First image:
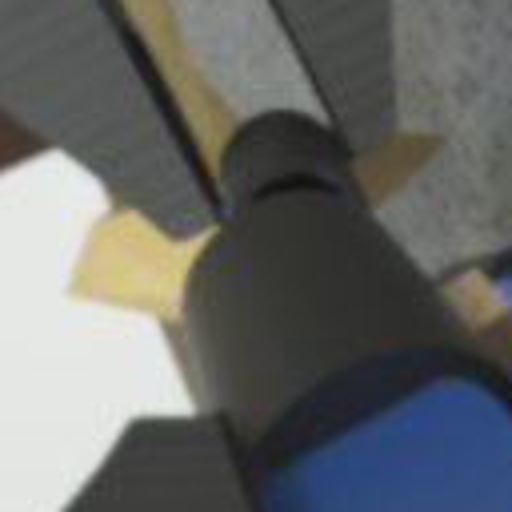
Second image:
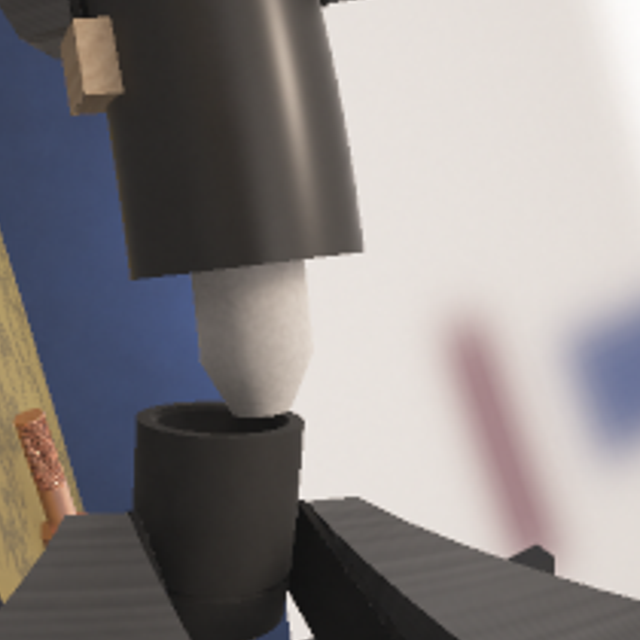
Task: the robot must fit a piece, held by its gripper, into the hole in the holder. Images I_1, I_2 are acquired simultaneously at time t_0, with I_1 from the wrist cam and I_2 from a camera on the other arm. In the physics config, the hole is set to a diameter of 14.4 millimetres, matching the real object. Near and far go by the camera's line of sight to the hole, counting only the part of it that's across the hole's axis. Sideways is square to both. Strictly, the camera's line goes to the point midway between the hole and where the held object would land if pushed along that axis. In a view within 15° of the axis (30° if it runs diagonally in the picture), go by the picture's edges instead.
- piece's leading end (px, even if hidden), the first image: (265, 245)
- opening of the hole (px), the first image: (299, 227)
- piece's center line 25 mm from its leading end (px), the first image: (314, 337)
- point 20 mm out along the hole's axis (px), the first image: (321, 297)
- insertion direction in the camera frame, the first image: [0.11, -0.30, 0.95]
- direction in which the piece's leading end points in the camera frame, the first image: [-0.01, -0.30, 0.96]
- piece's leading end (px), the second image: (261, 410)
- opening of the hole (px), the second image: (220, 417)
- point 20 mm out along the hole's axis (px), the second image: (223, 236)
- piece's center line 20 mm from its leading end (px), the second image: (243, 232)
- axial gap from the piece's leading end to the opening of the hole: 0.6 mm
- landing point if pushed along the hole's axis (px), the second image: (261, 415)
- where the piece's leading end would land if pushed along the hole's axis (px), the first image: (265, 243)
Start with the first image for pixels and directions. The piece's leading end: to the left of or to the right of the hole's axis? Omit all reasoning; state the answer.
left
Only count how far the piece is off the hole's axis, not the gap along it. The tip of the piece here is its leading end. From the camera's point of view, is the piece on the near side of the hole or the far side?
The far side.
